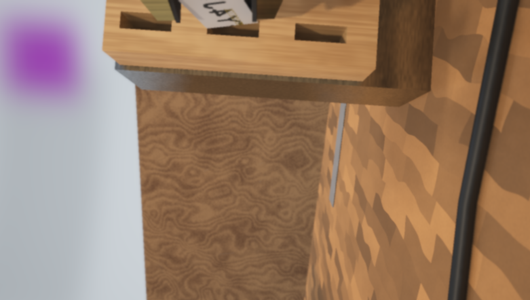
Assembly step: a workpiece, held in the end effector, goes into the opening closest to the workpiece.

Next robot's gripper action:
Tilt the workpiece's tail end 13° right and 3° closer to the camera, pivoting on its leading end. Roll it 5° clockwise, as seen from its tail end. Move the workpiece 0.9 mm farther from the camera. Then slide it straight in.

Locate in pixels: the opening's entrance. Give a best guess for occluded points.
(233, 27)

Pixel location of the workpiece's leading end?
(232, 18)

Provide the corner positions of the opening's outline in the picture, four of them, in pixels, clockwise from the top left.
(207, 17), (259, 20), (258, 37), (206, 34)

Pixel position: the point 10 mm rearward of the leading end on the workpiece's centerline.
(222, 5)

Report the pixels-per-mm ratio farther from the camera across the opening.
2.9

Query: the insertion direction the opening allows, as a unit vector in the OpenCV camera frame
[0.00, 0.03, 1.00]

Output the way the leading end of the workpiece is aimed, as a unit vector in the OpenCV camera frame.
[0.24, 0.04, 0.97]

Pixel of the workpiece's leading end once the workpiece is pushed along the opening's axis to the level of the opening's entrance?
(234, 29)

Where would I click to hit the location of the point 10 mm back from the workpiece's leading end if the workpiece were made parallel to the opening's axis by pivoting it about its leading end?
(230, 5)
